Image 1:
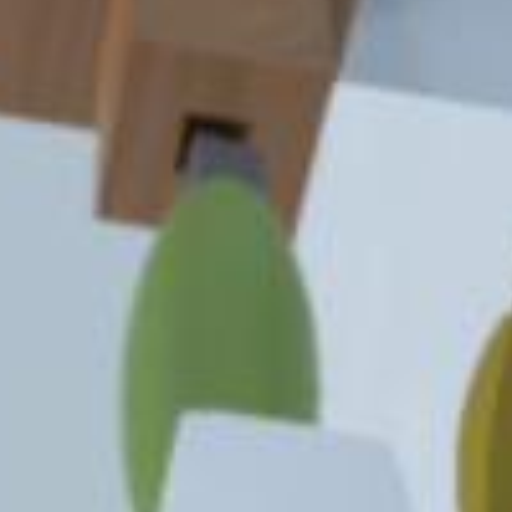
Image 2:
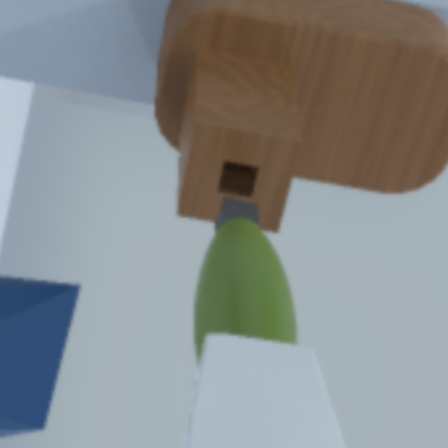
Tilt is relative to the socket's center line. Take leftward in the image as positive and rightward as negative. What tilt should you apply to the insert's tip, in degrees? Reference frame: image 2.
-2°
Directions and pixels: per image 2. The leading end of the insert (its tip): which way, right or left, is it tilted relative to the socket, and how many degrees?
Left, 2°
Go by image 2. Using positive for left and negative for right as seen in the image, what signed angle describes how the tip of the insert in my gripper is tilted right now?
2°
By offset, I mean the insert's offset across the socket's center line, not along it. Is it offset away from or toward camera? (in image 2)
Away
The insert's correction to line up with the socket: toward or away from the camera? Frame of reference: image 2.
Toward
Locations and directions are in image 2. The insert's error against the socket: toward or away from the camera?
Away
